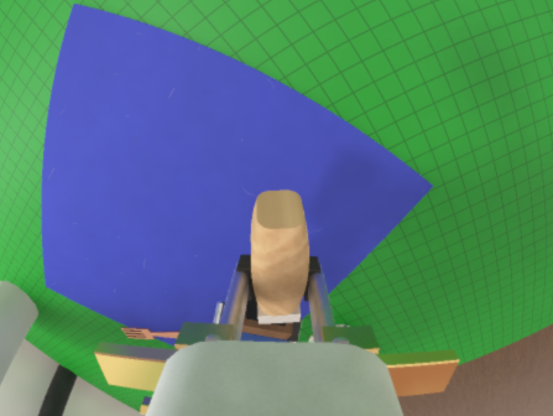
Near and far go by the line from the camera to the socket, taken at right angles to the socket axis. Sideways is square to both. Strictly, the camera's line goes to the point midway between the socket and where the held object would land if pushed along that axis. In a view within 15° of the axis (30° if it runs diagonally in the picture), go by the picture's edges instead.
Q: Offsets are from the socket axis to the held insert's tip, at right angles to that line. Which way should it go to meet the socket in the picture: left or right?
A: Left
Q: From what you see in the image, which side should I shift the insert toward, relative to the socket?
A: The left
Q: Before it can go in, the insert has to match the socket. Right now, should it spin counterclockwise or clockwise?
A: clockwise
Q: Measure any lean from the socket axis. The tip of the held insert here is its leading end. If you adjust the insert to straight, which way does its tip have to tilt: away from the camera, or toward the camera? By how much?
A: Toward the camera, 12 degrees
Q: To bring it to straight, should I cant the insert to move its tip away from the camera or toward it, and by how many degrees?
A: Tip toward the camera, 12°
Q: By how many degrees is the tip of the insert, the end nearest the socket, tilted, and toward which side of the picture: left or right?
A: 17° to the right
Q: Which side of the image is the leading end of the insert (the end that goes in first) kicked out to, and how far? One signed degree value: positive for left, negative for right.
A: -17°
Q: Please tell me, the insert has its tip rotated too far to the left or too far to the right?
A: Too far to the right.
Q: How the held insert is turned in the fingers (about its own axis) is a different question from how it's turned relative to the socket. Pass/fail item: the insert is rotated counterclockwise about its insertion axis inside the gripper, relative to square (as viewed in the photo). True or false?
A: True
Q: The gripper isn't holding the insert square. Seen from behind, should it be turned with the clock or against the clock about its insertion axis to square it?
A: It should be turned with the clock.
